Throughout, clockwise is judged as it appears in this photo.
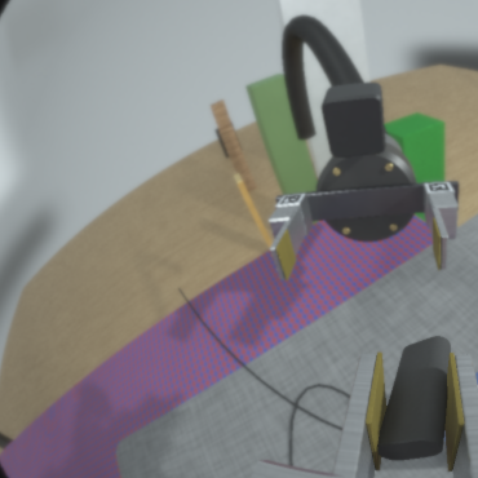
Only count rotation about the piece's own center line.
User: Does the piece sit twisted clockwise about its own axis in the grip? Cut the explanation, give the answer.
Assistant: No
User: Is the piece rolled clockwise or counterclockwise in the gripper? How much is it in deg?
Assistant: 29° counterclockwise
